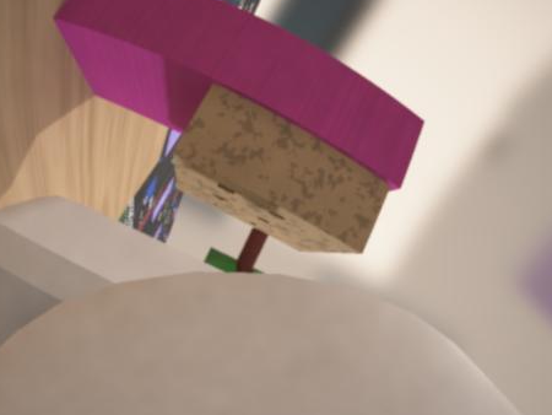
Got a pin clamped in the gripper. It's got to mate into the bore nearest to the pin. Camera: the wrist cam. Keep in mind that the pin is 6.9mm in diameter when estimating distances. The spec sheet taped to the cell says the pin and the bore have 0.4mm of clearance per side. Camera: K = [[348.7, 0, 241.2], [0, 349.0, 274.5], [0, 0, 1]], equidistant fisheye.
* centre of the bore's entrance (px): [276, 215]
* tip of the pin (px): [260, 231]
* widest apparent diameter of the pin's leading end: 18 px
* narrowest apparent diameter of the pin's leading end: 2 px
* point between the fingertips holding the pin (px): [237, 275]
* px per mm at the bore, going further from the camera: 0.5
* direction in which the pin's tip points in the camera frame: [0.43, -0.90, 0.00]
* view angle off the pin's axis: 82°
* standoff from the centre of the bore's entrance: 8 mm
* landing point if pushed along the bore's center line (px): [269, 212]
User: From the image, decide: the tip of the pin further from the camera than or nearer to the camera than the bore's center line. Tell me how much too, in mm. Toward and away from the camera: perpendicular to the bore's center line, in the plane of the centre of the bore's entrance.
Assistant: Unclear from this view: probably between 7 mm nearer and 4 mm further. I'd look again from closer, or from another side.
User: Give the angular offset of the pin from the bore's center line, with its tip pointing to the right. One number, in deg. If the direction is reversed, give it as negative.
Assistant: -1
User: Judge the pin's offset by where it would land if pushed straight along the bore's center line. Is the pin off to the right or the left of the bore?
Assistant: It's off to the left.
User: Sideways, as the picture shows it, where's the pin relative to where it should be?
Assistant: Too far left
